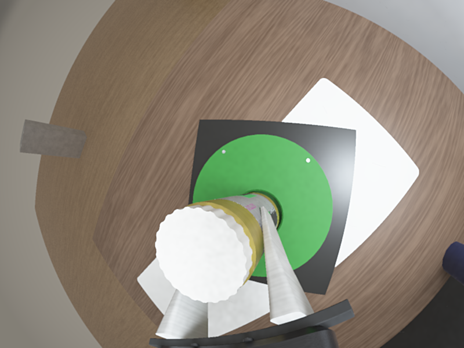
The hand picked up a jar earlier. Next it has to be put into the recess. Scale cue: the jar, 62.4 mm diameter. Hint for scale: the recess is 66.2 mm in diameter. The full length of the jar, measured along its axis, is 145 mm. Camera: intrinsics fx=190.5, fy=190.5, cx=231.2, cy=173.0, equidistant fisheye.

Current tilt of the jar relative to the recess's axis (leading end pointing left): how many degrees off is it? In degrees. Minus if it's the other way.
2
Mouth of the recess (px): [257, 215]
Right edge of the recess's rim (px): [281, 216]
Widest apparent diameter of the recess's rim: 49 px
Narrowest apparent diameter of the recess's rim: 47 px
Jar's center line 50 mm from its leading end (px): [243, 225]
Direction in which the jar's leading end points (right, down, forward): [0.34, 0.05, 0.94]
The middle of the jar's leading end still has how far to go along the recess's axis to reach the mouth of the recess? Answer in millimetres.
Unclear from this far: about 0 to 19 mm. A closer look would help.
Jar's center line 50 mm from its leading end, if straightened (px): [241, 225]
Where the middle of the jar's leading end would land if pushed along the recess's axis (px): [257, 215]
